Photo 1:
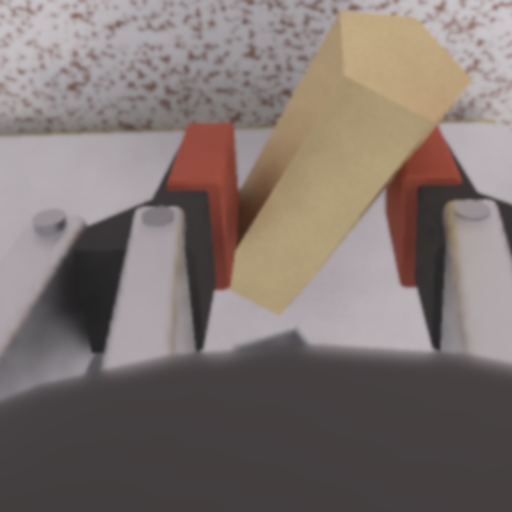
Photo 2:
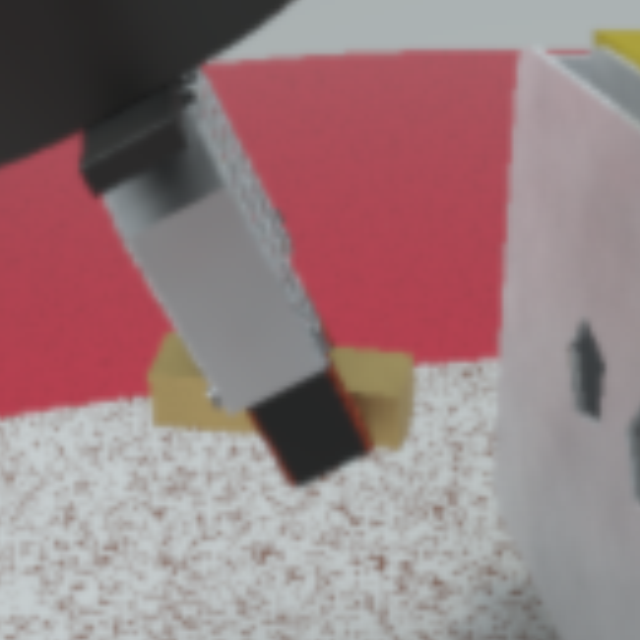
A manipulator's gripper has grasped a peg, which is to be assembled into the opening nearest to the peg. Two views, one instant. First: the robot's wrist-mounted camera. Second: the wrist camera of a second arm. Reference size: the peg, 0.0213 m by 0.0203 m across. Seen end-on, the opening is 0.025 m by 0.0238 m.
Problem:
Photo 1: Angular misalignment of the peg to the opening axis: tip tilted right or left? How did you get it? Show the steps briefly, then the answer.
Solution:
Tip at [263, 262]
50 mm back along its center line: [379, 92]
If it were straight, that would be at [240, 68]
The difference has a component of 135.4 px right
At about 6.86 px/mm, that's 135.4 / 6.86 = 19.7 mm
Its tail end leans asin(19.7 / 50) = 23° that way, so its tip points left
=> Left

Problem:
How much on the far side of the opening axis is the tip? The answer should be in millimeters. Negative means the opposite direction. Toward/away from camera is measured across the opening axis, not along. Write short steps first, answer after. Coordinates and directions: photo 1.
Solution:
Photo 1: tip at [263, 262], opening at [278, 375]
Photo 2: tip at [407, 404], opening at [585, 373]
Let g be the gap along the axis, d the offset away from photo 1's camera, and s the offset to the right in photo 1
s ≈ -0.5 mm
In photo 1 it looks 20.9 mm out along the axis: 0.44 g + 0.9 d = 20.9
In photo 2 it looks 39.5 mm out along the axis: 0.95 g + 0.12 d + 0.3 s = 39.5
Solving: g = 41.4 mm, d = 3.0 mm
=> 3.0

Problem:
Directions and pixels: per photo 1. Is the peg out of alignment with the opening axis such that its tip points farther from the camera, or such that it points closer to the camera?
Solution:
Farther
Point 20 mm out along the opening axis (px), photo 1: [273, 332]
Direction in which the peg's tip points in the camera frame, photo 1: [-0.32, 0.63, 0.71]
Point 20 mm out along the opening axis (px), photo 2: [501, 380]
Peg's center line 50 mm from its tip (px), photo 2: [192, 383]
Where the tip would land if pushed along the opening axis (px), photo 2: [585, 386]
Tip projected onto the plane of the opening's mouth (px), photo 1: [274, 363]
